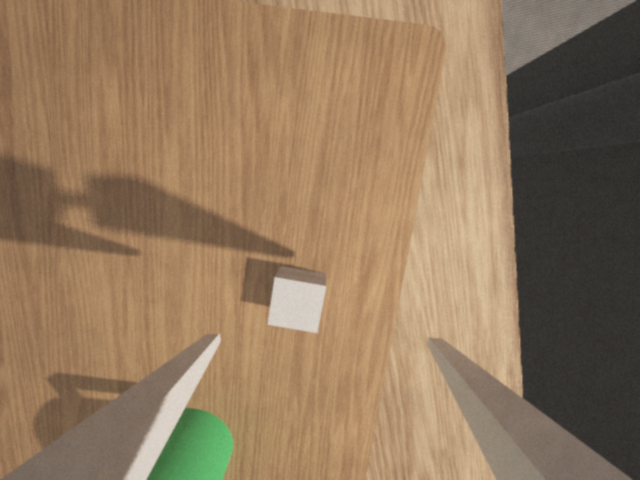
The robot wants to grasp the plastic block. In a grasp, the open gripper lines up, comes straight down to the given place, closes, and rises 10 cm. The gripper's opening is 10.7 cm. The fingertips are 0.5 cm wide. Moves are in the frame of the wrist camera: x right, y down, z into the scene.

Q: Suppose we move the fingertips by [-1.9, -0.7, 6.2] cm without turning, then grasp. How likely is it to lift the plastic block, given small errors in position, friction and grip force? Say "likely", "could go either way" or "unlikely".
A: likely

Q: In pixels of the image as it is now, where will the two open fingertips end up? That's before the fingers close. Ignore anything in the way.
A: [224, 299] and [369, 301]

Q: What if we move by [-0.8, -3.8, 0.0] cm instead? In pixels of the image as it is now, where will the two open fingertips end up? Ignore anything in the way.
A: [204, 263] and [411, 266]

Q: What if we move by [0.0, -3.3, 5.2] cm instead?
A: [246, 265] and [399, 267]

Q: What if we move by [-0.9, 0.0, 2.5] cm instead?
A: [220, 323] and [397, 326]

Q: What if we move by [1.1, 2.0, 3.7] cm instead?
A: [257, 349] and [423, 352]

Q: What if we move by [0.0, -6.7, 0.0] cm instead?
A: [220, 207] and [427, 209]

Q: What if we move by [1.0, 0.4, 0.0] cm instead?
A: [239, 345] and [447, 349]

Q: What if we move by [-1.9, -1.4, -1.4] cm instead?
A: [168, 317] and [397, 321]

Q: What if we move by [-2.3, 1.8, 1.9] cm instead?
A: [192, 357] and [375, 361]
